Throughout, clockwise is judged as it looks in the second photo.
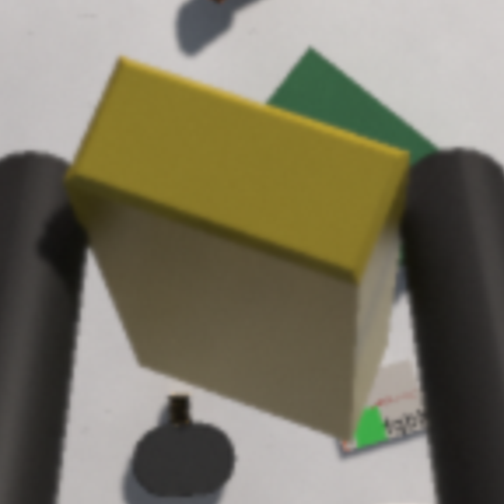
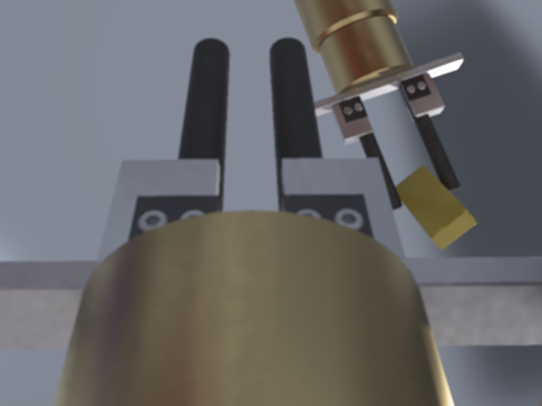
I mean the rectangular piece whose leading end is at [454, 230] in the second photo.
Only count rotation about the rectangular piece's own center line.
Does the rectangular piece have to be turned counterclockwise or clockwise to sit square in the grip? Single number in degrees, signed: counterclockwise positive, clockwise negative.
-22
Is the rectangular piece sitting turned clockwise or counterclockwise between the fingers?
counterclockwise
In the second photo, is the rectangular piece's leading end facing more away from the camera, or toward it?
toward
